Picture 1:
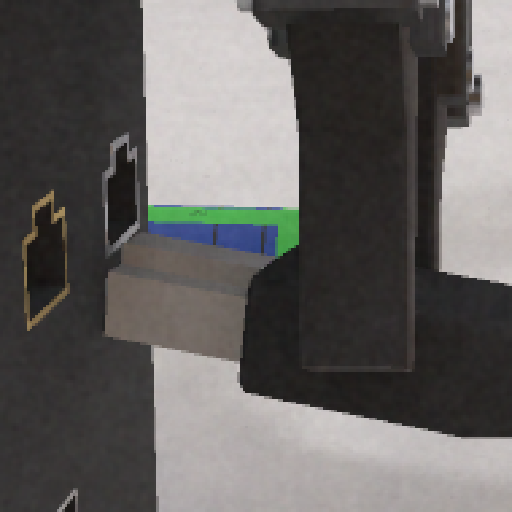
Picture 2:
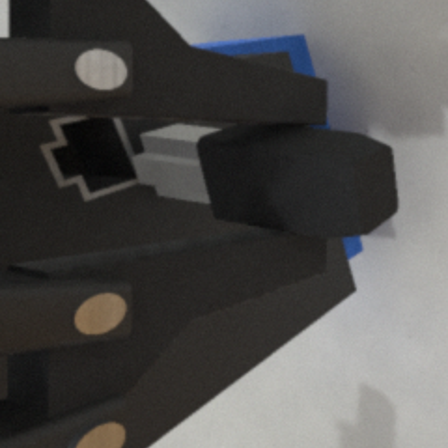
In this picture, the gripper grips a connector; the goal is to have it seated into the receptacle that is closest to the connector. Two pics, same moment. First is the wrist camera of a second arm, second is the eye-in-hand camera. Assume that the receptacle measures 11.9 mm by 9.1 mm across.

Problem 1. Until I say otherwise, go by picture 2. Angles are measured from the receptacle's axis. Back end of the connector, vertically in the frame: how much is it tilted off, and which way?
5°, down
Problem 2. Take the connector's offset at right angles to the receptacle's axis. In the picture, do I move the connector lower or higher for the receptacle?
Move it higher in the picture.
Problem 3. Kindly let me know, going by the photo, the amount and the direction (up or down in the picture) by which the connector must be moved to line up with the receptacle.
Up, 1 mm
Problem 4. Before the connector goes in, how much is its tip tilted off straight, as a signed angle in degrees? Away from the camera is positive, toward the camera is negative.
-9°
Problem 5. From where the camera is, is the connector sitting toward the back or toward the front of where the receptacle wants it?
back
